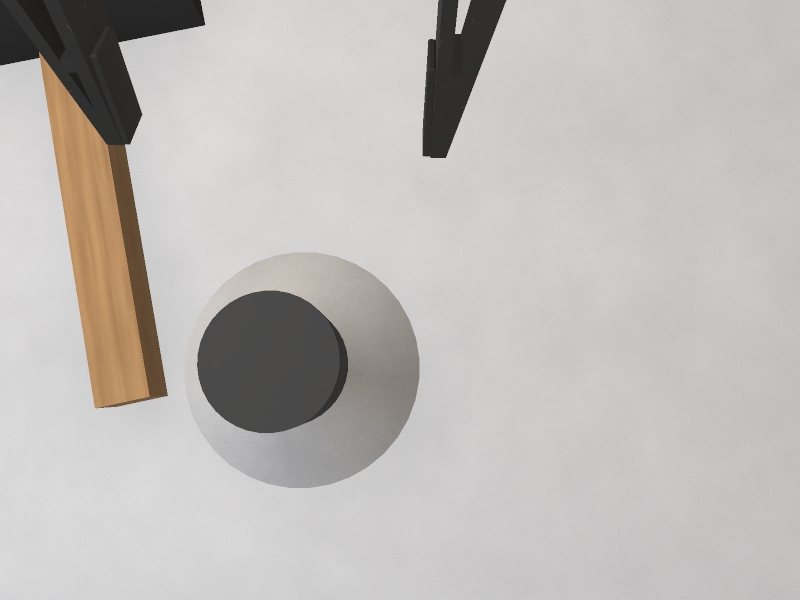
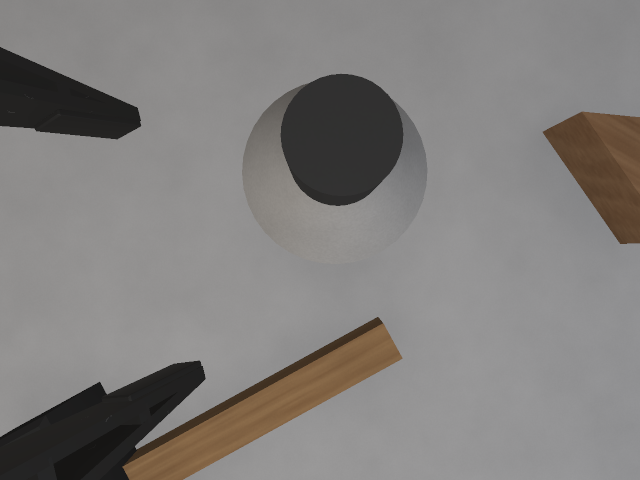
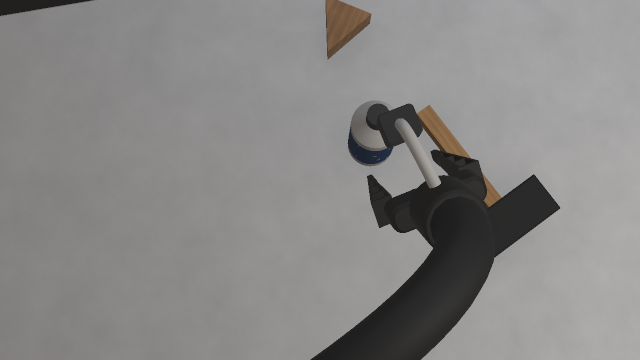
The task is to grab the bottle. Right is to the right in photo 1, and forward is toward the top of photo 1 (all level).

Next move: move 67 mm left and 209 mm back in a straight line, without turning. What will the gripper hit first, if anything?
The bottle
